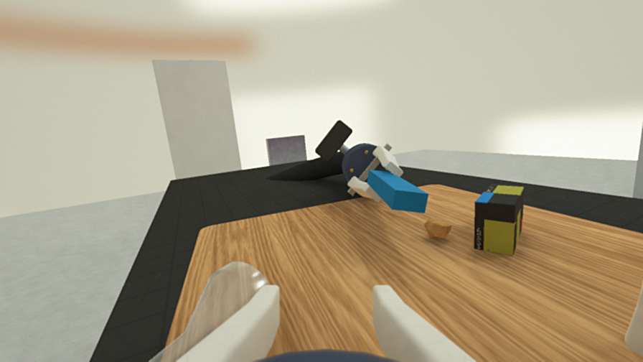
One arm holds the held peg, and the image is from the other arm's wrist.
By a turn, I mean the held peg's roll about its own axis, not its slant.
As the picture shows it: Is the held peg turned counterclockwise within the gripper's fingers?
yes

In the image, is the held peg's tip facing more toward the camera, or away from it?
toward

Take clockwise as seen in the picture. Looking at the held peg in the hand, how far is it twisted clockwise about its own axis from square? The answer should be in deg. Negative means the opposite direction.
-31

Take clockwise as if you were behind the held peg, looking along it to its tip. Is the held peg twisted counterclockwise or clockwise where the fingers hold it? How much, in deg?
clockwise, 31°
